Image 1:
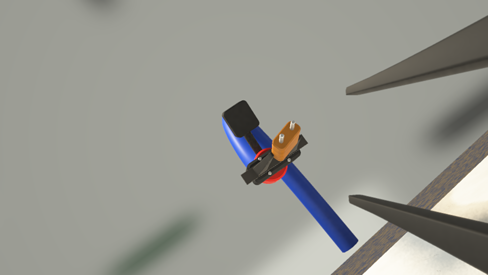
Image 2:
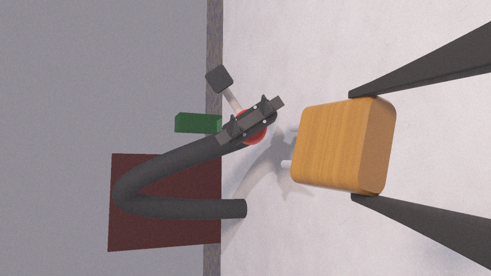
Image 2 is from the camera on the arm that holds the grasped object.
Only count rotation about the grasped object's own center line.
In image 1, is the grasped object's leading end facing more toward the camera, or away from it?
Toward
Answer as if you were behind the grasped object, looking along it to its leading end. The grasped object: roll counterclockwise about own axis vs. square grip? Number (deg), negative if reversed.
-16
